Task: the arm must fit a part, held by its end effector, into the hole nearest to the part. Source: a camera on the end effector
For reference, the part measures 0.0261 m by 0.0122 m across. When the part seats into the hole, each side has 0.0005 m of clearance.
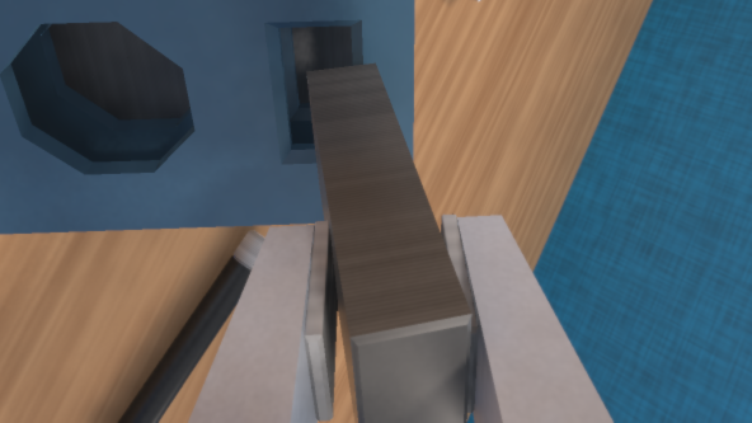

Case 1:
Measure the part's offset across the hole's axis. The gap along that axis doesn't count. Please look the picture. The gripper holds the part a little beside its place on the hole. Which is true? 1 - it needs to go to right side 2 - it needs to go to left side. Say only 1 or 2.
2
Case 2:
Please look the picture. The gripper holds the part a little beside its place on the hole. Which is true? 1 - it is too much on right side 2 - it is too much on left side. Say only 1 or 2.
1
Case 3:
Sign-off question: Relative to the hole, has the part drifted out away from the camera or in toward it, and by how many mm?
Out away from the camera, 3.7 mm
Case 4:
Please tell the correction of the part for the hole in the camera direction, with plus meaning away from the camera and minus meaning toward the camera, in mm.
-3.7 mm
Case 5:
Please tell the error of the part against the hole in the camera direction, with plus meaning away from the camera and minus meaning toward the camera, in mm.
+3.7 mm
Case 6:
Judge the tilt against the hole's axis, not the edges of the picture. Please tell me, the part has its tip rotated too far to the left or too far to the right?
Too far to the left.
